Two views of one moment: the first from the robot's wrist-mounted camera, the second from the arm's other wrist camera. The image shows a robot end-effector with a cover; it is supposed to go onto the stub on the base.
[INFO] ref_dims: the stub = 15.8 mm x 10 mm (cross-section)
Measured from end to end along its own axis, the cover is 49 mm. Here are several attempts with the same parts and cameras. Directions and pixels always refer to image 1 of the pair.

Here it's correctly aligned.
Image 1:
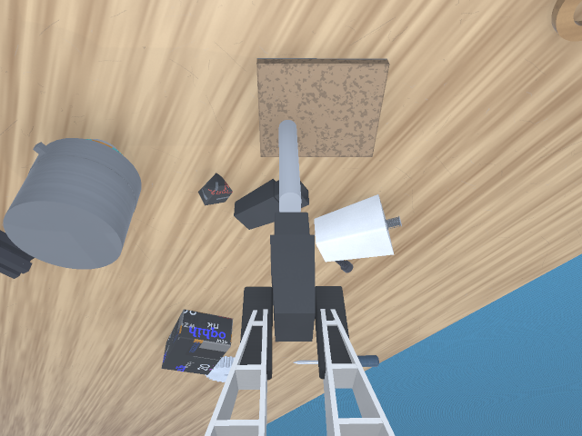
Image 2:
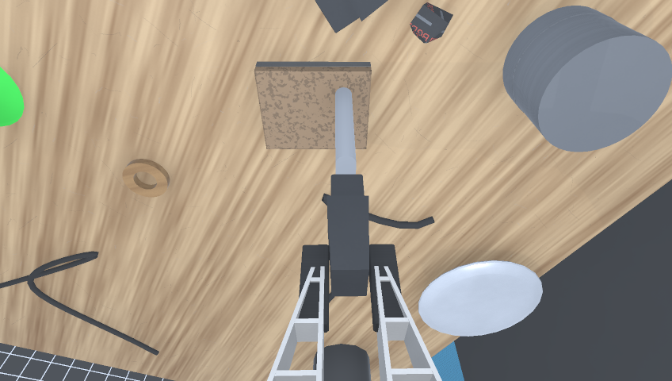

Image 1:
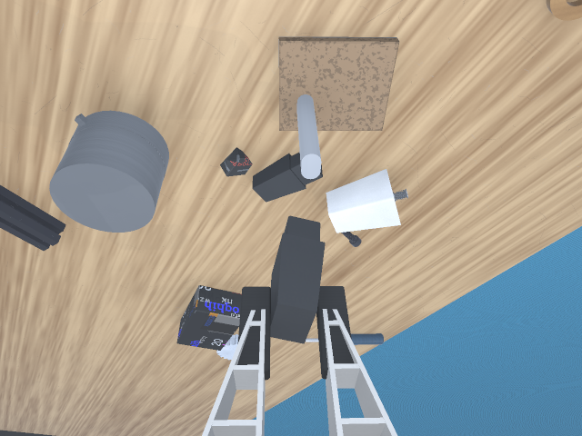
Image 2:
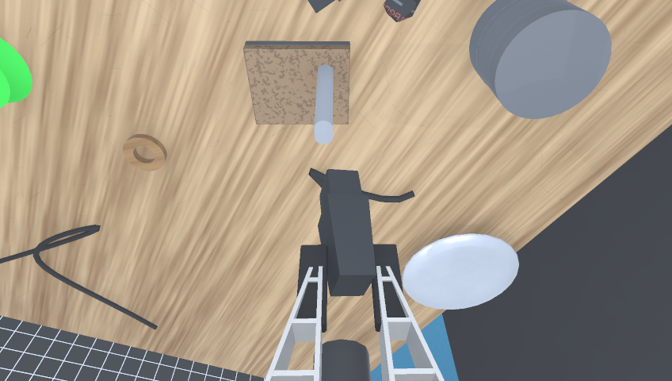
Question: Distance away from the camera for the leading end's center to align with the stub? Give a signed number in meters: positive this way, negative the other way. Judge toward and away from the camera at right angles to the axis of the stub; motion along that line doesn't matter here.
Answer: -0.0038
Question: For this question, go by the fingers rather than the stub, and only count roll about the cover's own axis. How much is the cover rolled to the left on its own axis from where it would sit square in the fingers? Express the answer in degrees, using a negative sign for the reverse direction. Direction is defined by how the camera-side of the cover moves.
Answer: -12
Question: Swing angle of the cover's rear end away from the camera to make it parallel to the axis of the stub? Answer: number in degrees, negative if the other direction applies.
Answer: 8
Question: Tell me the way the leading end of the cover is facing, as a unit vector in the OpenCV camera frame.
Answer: [0.08, -0.59, 0.80]
